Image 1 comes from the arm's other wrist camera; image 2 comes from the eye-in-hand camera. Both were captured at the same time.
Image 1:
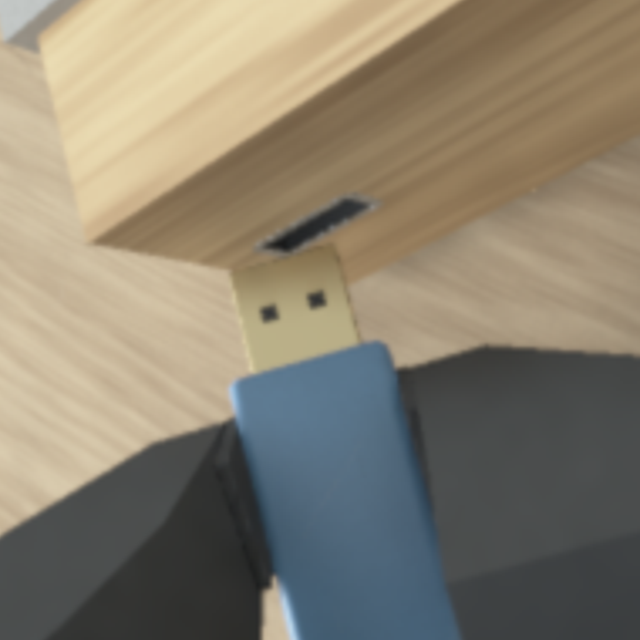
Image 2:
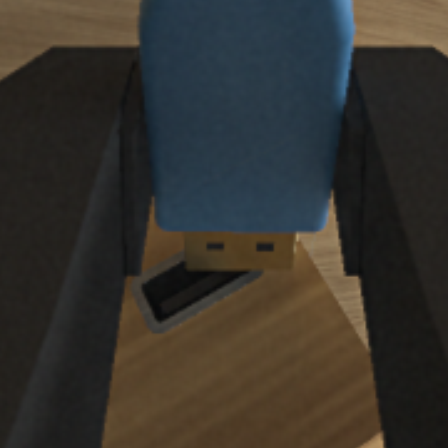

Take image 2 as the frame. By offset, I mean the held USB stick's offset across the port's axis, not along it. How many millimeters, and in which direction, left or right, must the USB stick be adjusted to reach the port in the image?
5 mm, left

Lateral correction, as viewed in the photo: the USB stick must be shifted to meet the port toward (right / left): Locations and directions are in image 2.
Left

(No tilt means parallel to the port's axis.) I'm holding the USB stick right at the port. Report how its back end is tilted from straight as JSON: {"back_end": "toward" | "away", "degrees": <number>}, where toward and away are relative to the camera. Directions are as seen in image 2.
{"back_end": "away", "degrees": 2}

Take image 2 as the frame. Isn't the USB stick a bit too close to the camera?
No

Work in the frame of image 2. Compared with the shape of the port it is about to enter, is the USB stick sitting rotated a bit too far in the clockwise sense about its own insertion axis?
Yes

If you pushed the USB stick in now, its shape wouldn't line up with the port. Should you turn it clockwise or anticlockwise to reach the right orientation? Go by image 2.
Turn it anticlockwise.
